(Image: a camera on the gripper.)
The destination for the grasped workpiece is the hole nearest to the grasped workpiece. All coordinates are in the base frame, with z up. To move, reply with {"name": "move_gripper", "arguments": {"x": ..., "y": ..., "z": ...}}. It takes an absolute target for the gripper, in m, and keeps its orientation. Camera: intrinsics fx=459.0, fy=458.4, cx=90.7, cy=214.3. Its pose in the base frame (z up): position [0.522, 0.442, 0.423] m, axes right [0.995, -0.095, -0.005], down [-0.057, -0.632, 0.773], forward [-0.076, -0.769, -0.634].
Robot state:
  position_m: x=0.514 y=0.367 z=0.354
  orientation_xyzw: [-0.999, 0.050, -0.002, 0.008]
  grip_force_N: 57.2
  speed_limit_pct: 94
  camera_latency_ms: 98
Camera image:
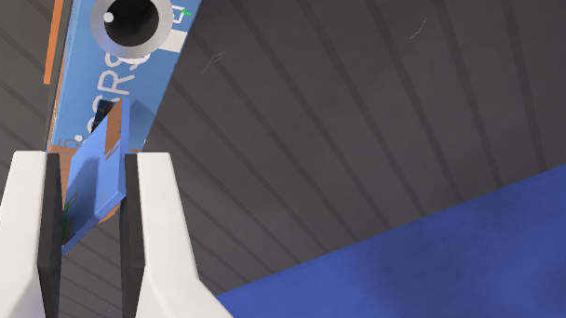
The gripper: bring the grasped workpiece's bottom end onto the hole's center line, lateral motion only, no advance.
{"name": "move_gripper", "arguments": {"x": 0.513, "y": 0.361, "z": 0.354}}
